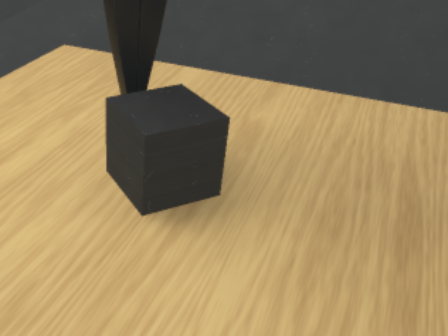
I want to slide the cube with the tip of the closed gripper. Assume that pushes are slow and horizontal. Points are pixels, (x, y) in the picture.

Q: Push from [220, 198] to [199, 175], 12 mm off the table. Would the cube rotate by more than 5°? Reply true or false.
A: true
